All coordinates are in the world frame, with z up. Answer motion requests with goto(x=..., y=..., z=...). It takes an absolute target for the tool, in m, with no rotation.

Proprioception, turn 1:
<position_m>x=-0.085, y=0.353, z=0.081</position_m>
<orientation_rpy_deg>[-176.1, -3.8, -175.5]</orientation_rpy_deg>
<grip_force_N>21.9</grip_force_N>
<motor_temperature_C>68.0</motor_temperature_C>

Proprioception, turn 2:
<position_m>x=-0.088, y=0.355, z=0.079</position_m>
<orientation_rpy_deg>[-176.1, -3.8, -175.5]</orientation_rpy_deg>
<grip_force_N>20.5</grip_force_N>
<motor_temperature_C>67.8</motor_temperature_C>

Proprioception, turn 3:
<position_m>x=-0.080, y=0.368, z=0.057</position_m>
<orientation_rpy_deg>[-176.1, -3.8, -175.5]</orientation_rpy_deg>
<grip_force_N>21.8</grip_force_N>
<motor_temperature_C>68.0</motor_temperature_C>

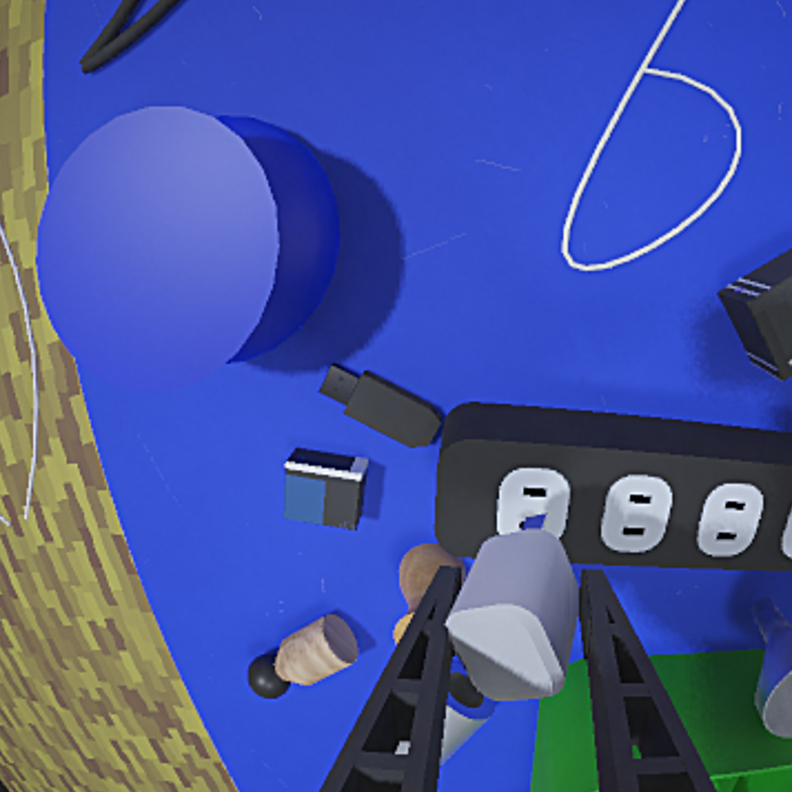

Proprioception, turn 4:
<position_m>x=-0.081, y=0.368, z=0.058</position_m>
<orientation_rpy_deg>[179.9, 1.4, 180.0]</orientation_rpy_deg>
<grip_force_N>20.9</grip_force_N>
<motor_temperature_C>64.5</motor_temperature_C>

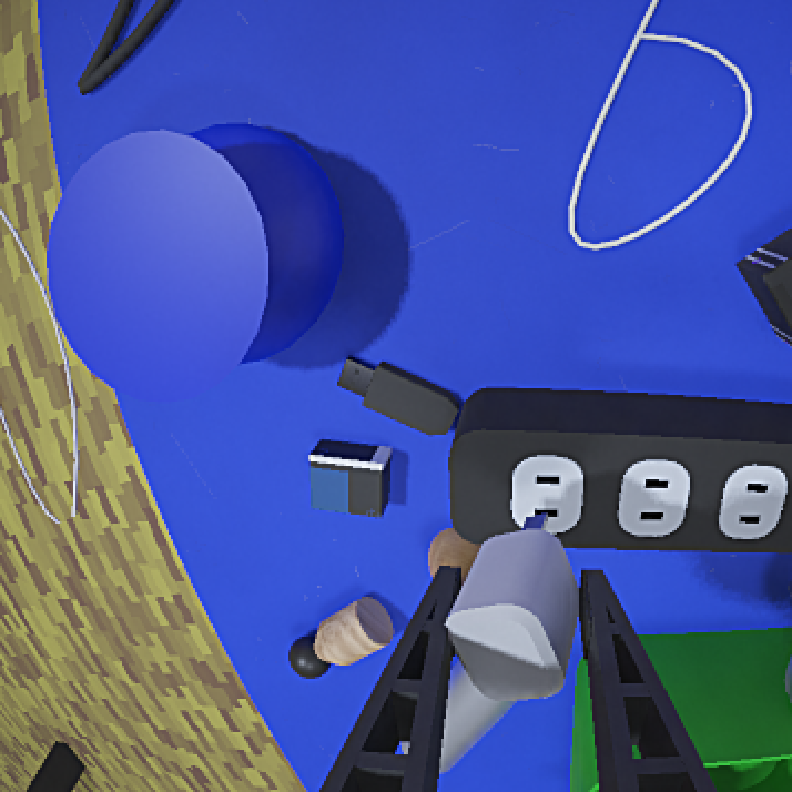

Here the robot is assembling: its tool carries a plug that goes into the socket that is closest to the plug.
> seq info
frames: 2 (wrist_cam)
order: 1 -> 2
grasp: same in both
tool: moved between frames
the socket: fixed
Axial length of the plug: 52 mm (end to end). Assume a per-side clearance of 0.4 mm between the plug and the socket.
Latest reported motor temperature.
64.5 C
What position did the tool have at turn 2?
x=-0.088, y=0.355, z=0.079
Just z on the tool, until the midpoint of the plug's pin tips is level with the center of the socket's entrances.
goto(x=-0.081, y=0.368, z=0.027)
